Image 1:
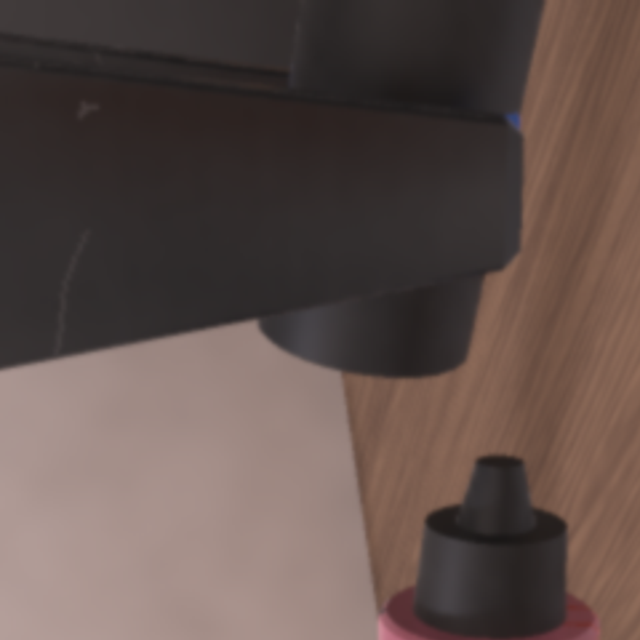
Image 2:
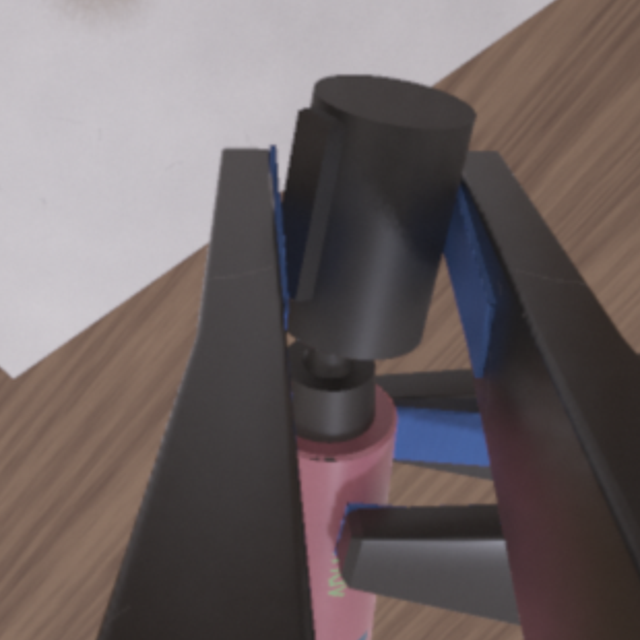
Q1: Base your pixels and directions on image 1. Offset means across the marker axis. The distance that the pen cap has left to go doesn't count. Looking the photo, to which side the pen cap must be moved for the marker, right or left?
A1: Right
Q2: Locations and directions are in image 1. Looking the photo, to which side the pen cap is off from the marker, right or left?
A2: Left
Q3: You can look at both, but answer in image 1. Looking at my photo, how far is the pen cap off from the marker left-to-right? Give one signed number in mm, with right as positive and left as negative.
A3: -12.9 mm
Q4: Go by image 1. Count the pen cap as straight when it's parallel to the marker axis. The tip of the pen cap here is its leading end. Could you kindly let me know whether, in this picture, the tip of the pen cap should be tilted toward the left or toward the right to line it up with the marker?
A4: The tip should be tilted toward the right.
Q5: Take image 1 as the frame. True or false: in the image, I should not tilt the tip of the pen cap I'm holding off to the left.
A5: True
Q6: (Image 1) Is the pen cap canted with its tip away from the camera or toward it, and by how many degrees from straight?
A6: Tip away from the camera, 7°
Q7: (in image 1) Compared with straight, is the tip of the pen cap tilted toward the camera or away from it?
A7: The tip is tilted 7° away from the camera.
